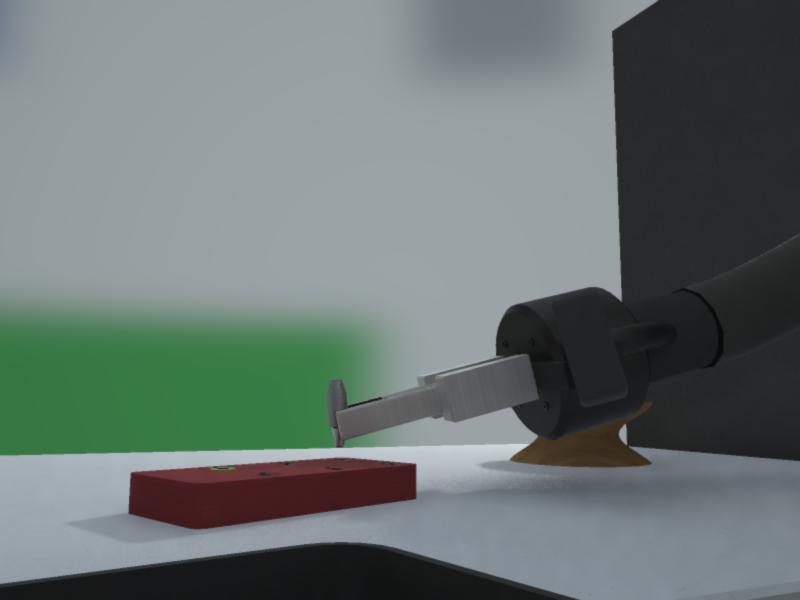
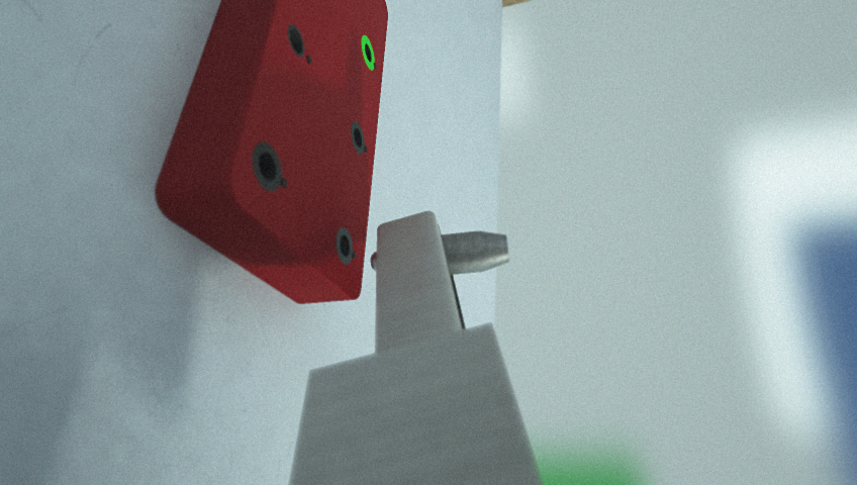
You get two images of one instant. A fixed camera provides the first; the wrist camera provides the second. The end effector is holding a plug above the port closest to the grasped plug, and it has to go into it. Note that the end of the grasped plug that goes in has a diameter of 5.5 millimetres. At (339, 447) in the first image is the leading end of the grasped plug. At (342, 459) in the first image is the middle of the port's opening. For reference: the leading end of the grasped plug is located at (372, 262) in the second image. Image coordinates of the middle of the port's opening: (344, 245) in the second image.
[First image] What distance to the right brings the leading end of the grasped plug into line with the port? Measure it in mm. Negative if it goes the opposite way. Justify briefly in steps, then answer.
Leading end at (339, 447), port at (342, 459)
Gap along the axis ≈ 6.0 mm
Pushed straight in, it lands at (339, 458)
Its miss has a component of 3.1 px to the left
Scale that way ≈ 1.87 px/mm
Offset = 3.1 / 1.87 = 1.7 mm
Final answer: 1.7
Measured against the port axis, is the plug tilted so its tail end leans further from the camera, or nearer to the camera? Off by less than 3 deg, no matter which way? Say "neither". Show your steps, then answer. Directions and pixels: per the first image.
If it were straight, the plug would be seen about 86° from end-on
It's seen about 88° from end-on
Its tail end leans 88 - 86 = 2° further from the camera, so its leading end points nearer to the camera
Final answer: neither
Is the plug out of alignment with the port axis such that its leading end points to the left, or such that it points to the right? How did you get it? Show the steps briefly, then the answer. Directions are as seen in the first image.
Leading end at (339, 447)
30 mm back along its center line: (336, 391)
If it were straight, that would be at (340, 391)
The difference has a component of 3.8 px to the left
At about 1.83 px/mm, that's 3.8 / 1.83 = 2.1 mm
Its tail end leans asin(2.1 / 30) = 4° that way, so its leading end points to the right
Final answer: Right
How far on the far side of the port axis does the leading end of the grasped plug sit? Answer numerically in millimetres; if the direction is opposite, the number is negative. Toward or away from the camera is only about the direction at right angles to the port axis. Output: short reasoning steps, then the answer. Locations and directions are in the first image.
The first image: leading end at (339, 447), port at (342, 459)
The second image: leading end at (372, 262), port at (344, 245)
Let g be the gap along the axis, d the offset away from the first image's camera, and s the offset to the right in the first image
s ≈ -1.7 mm
In the first image it looks 6.5 mm out along the axis: 1.0 g + 0.08 d = 6.5
In the second image it looks 5.2 mm across the axis (down is positive): 0.95 d + 0.32 s = 5.2
Solving: g = 6.0 mm, d = 6.0 mm
Final answer: 6.0
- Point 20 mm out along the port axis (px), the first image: (343, 421)
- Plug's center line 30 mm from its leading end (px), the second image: (483, 250)
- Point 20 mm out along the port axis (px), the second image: (416, 237)
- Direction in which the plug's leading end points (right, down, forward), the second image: [-0.98, 0.11, 0.19]
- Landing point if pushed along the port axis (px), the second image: (352, 264)
